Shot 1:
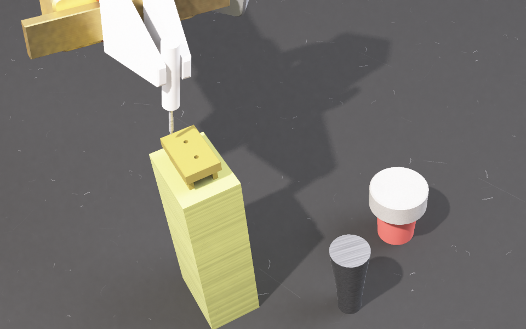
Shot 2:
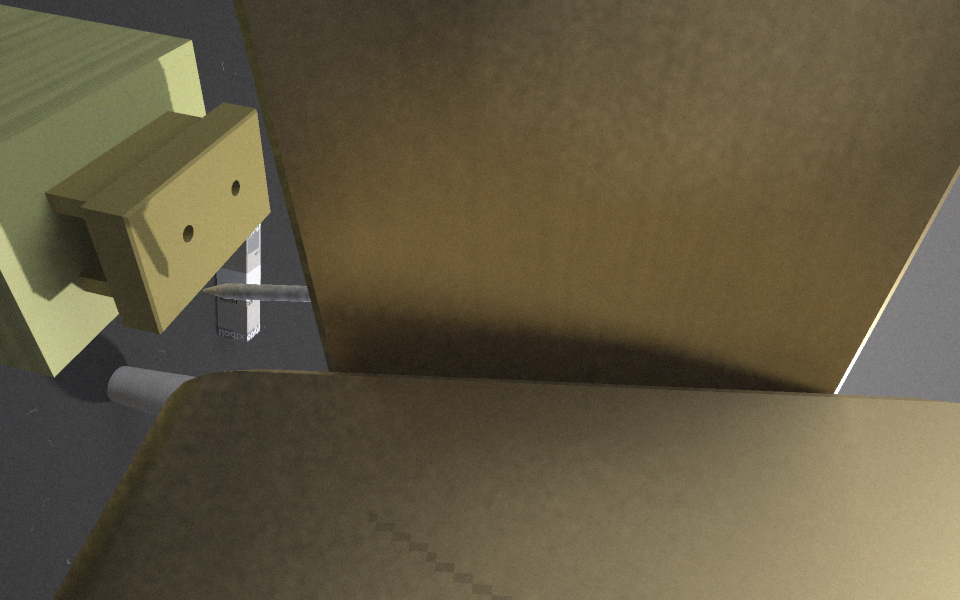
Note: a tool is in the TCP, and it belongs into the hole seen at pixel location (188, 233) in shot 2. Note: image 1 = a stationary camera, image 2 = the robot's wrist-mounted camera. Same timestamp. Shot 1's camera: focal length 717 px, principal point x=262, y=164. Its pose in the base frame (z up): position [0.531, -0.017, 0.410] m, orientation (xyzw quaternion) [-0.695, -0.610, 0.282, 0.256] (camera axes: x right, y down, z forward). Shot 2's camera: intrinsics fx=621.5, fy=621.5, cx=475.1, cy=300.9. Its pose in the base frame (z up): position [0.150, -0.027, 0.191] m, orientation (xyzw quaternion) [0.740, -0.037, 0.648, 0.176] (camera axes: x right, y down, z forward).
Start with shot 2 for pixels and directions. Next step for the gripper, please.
Swing the tool's back end 10 deg toward the bottom of the picture, pivoting on its leading end. Move the tool 0.0079 m toward the top of the picture. Then push it straight in.
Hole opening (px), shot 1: x=185, y=141
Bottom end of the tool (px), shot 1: x=171, y=134
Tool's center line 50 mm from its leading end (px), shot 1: x=170, y=66
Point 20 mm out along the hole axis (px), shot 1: x=180, y=115
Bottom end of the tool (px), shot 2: x=203, y=290
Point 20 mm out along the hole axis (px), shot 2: x=312, y=260
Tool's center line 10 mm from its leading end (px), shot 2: x=268, y=292
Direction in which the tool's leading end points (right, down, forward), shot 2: [-1.00, -0.04, 0.07]
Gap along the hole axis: 0.0044 m
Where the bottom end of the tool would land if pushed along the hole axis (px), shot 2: x=176, y=284
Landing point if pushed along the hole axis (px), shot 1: x=172, y=140

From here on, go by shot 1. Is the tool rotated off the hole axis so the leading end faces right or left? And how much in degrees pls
Left, 9 deg

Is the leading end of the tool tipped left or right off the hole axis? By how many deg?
Left, 9 deg

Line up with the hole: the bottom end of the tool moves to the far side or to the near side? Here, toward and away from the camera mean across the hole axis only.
Near side

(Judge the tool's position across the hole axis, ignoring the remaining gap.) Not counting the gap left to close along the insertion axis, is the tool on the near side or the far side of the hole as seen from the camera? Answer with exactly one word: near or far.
far
